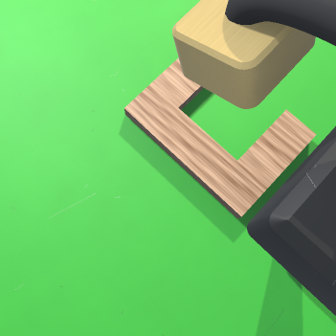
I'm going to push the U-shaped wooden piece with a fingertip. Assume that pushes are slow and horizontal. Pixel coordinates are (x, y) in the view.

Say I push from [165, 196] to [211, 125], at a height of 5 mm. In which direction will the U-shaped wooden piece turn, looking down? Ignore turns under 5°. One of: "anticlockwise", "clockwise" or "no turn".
no turn
